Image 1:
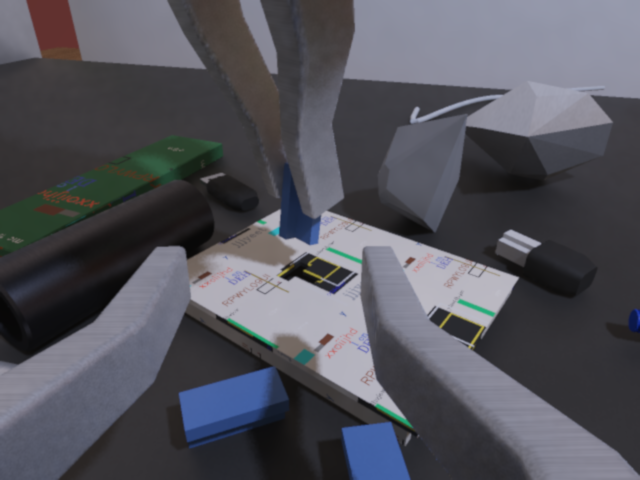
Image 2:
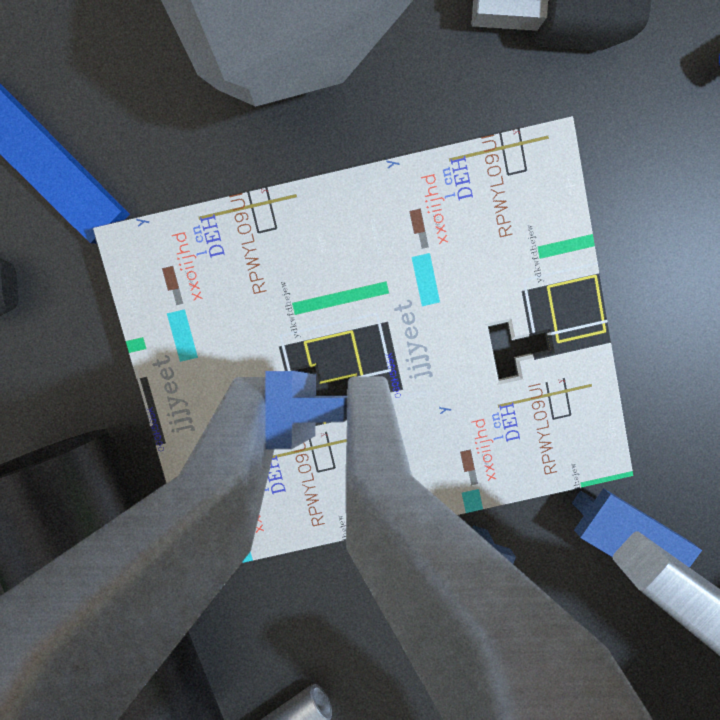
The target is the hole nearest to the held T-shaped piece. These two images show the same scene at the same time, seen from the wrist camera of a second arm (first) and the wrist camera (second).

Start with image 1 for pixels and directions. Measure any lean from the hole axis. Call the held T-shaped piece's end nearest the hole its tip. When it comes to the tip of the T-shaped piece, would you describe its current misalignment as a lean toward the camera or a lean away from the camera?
Toward
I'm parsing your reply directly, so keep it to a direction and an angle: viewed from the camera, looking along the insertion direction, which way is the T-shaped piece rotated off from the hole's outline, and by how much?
clockwise 13°
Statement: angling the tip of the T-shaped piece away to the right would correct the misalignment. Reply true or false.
true
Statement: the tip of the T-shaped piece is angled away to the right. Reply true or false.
false
